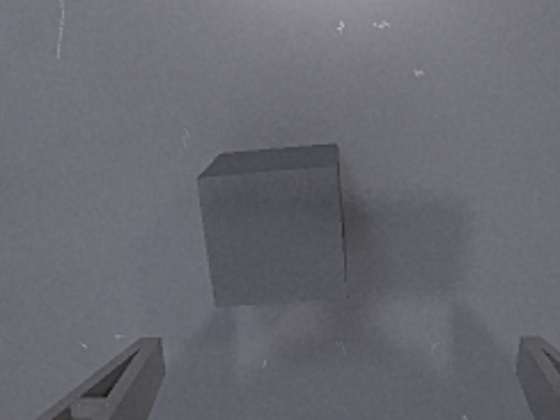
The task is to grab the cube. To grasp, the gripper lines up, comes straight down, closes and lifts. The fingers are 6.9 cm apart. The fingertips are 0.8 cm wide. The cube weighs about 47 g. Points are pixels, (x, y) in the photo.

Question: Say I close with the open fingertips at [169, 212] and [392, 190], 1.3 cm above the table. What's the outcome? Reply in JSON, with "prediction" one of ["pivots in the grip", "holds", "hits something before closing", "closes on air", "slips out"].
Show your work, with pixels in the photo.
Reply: Way in: clear.
The fingers overlap it by 2.4 cm from their tips.
Width at the pads: 3.7 cm
Once gripped, the pads press on it head-on.
Weight: about 47 g
Center of mass: [279, 220], 0.5 cm horizontally from the middle of where it's gripped
The pads can hold that.
Answer: {"prediction": "holds"}
